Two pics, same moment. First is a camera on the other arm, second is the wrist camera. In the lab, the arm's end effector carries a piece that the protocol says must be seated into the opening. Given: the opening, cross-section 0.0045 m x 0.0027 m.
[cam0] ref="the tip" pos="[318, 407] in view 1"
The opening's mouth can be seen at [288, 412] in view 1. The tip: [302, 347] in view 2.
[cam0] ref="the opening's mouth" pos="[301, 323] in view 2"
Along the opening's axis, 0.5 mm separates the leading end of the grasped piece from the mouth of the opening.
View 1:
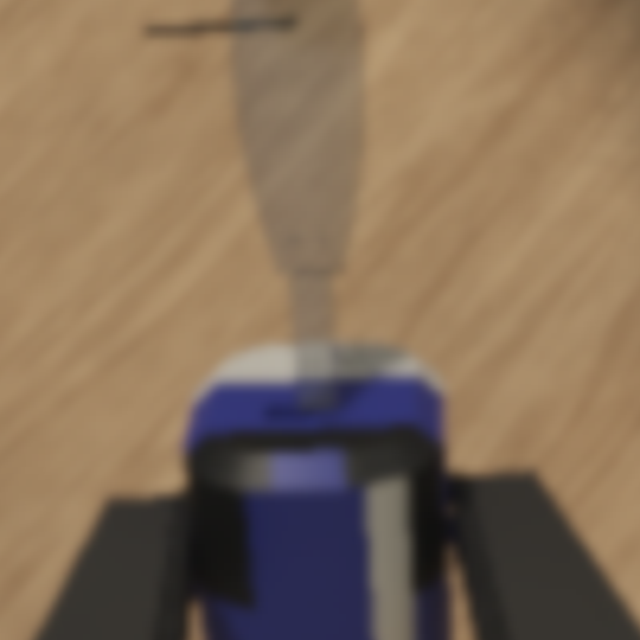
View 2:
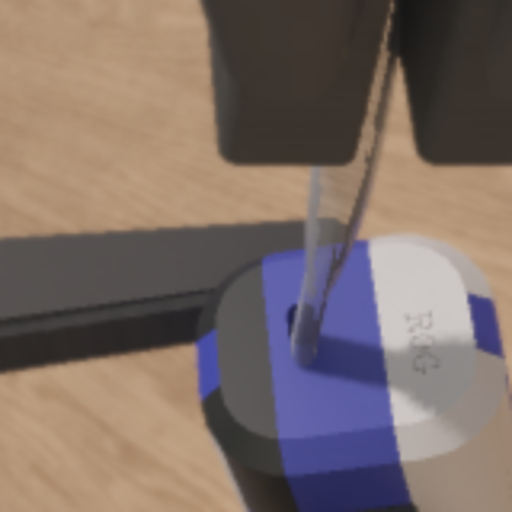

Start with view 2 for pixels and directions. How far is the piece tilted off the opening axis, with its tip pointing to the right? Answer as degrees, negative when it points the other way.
-15.8

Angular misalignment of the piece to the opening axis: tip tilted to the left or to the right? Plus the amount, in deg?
Left, 15.8°

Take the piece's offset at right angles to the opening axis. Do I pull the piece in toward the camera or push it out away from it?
Push it out away from the camera, 2.6 mm.

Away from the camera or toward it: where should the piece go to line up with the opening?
Away from it

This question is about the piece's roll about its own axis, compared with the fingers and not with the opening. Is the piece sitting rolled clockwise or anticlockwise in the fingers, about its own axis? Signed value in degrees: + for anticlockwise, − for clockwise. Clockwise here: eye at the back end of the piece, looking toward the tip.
-6.3
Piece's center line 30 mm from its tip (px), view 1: [298, 69]
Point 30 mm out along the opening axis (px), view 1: [263, 90]
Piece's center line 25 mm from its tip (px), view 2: [339, 184]
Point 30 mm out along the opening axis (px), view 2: [239, 133]
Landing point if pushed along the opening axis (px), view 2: [303, 350]
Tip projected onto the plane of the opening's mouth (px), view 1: [319, 412]
